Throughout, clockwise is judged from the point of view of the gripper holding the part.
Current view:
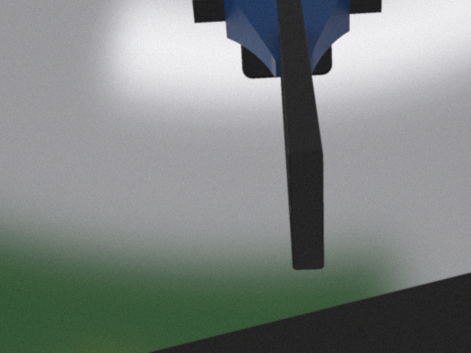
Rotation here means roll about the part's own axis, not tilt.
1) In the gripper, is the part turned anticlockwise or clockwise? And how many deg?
0 degrees
